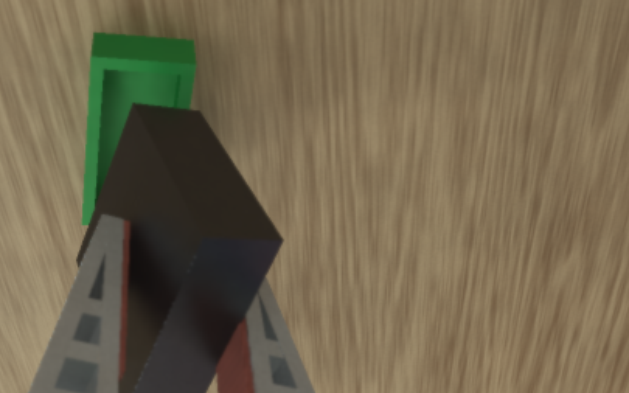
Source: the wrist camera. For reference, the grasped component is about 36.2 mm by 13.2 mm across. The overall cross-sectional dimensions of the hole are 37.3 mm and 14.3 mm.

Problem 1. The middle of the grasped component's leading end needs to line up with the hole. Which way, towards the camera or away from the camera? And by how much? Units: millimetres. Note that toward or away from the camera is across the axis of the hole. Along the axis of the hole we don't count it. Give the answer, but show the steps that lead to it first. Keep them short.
Leading end at (135, 187), hole at (134, 150)
Gap along the axis ≈ 10.5 mm
Pushed straight in, it lands at (136, 151)
Its miss has a component of 0.9 px away from the camera
Scale that way ≈ 3.94 px/mm
Offset = 0.9 / 3.94 = 0.2 mm
Answer: Towards, 0.2 mm
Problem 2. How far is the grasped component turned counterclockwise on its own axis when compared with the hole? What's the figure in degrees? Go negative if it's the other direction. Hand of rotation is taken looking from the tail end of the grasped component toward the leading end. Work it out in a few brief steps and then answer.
Across its leading end, its midline runs from (102, 185) to (167, 189)
Matched to the hole, that would run from (101, 192) to (169, 183)
So it's rolled about 14° clockwise
Answer: -14
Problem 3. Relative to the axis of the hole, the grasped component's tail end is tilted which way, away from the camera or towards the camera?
Towards
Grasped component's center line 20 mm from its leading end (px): (170, 264)
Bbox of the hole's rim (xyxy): [93, 69, 181, 221]
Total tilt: 18 deg
